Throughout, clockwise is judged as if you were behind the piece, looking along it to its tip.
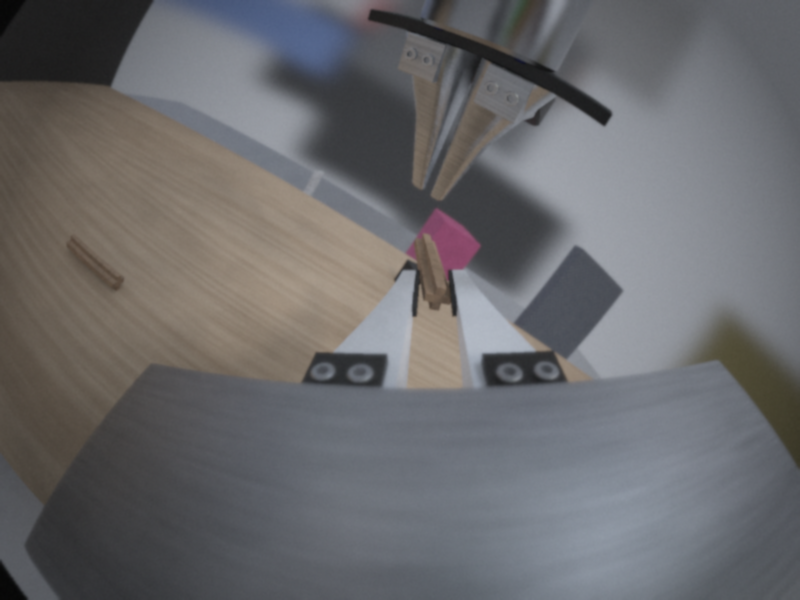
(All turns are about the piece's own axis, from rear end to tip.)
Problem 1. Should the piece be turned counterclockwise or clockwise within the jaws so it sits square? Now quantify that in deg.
Counterclockwise, 16°
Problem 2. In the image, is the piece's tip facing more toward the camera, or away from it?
Away
